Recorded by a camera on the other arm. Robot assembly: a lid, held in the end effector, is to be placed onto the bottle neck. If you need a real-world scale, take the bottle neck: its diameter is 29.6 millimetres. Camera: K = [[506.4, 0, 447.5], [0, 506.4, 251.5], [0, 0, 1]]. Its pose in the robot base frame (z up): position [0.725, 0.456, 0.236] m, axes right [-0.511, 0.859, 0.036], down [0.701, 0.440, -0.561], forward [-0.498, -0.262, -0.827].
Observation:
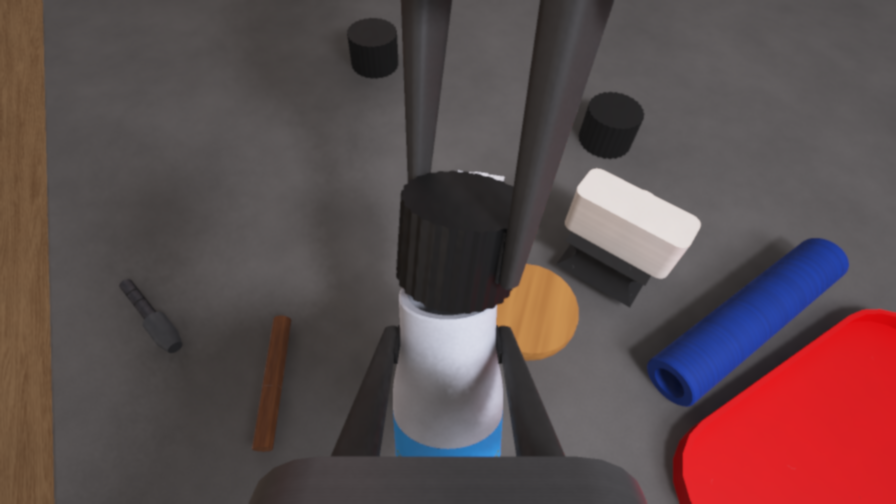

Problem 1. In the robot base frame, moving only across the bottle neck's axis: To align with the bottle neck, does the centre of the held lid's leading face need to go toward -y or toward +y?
-y
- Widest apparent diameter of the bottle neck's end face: 94 px
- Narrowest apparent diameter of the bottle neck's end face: 48 px
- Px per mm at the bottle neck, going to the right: 3.3
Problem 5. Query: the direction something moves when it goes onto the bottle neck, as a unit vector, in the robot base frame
[0.41, 0.28, -0.87]
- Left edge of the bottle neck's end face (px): (400, 293)
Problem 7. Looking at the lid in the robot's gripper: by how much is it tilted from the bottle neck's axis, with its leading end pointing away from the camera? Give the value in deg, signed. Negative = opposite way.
7
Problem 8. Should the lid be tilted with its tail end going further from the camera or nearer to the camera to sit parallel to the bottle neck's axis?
Further
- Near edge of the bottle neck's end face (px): (447, 319)
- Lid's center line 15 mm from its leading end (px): (460, 232)
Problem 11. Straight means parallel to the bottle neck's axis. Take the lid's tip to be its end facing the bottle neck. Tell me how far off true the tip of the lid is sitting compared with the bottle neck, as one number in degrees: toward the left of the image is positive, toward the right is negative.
6°
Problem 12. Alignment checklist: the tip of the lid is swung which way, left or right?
left
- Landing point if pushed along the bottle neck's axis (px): (454, 290)
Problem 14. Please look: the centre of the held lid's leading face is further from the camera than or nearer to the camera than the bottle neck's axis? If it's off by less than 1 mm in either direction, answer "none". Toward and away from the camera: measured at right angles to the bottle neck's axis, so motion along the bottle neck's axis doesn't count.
Further
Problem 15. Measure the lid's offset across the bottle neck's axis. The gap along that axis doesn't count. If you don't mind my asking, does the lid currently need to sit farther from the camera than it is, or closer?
closer
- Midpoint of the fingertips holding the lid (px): (458, 251)
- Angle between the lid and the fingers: 4 degrees
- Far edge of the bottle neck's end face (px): (448, 270)
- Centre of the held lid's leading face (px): (454, 275)
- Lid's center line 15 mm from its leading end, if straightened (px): (455, 229)
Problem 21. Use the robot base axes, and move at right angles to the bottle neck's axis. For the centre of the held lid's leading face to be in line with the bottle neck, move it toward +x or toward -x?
+x
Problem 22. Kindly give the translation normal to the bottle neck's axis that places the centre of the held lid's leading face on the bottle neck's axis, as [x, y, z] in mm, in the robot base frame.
[2.4, -1.0, 0.8]
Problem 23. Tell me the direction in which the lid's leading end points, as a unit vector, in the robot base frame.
[0.36, 0.13, -0.92]
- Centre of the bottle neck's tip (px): (447, 293)
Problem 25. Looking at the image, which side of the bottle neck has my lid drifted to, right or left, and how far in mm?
Right, 2.0 mm
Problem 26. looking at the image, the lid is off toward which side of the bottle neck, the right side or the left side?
the right side
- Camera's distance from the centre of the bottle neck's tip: 15.3 cm
